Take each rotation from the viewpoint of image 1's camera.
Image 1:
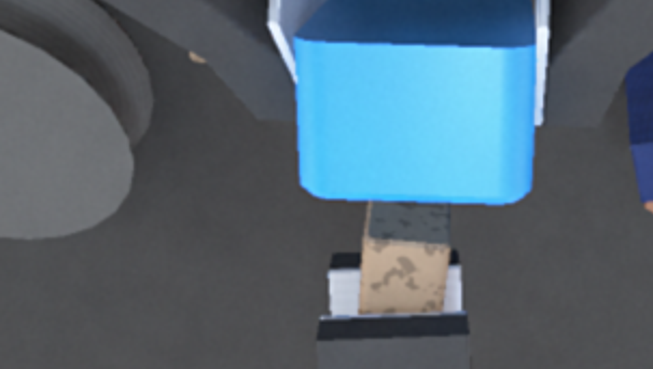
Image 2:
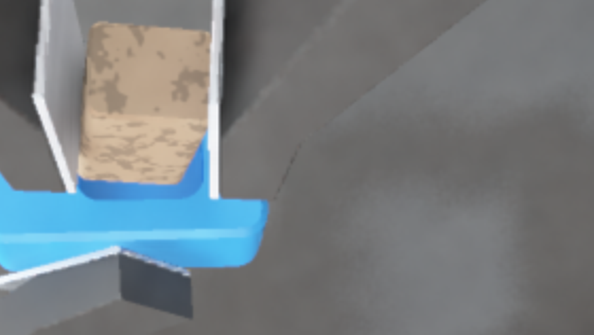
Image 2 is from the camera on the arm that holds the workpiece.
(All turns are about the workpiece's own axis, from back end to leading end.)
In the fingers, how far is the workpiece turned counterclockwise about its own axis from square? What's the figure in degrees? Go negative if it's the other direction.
-1
